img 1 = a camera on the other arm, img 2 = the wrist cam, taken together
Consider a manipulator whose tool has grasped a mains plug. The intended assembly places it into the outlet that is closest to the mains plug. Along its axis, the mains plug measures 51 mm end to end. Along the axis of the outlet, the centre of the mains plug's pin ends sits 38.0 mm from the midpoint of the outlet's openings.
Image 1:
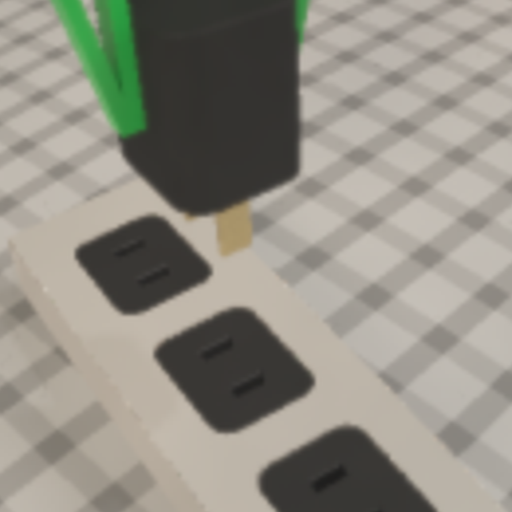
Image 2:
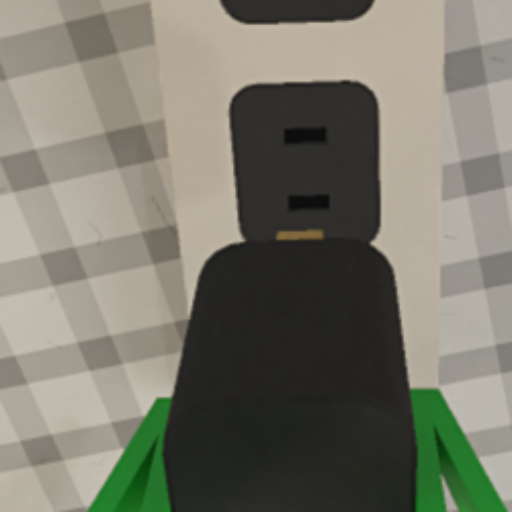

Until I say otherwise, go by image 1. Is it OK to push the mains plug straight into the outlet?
Yes. It's lined up and straight, so slide it straight in.
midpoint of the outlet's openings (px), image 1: (232, 365)
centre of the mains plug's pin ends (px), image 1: (217, 232)
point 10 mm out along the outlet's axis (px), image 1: (229, 334)
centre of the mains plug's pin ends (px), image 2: (302, 274)
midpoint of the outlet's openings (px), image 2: (306, 170)
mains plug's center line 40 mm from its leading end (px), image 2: (296, 447)
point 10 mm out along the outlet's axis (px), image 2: (305, 193)
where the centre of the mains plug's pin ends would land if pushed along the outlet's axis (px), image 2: (306, 171)
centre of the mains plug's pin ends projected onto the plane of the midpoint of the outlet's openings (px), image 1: (233, 366)

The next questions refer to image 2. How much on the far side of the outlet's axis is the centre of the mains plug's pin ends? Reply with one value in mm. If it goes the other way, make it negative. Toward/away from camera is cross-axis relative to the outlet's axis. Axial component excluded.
0
